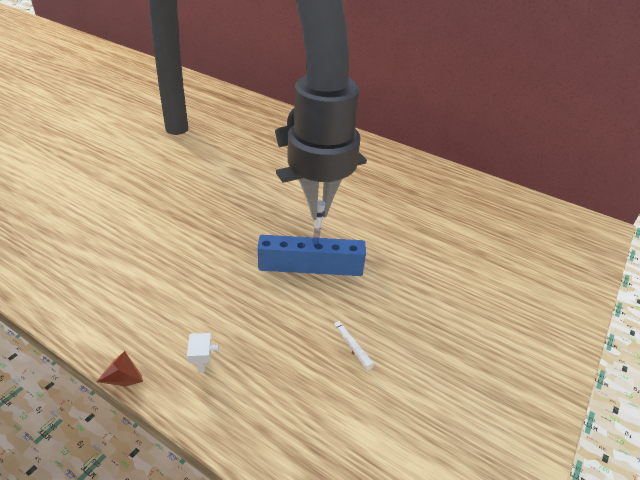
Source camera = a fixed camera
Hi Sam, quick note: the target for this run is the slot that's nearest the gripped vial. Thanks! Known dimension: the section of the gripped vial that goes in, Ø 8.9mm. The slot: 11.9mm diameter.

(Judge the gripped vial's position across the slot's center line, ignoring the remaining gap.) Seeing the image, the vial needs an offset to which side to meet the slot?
The right
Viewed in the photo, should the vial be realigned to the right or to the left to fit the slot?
Right
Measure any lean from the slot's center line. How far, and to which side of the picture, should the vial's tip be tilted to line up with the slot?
3° to the right
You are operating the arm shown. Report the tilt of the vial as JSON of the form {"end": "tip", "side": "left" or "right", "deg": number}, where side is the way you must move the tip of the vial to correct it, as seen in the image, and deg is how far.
{"end": "tip", "side": "right", "deg": 3}
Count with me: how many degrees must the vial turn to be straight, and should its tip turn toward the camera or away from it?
5 degrees, toward the camera.
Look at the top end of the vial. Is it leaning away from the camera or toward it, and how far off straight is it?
Toward the camera, 5 degrees
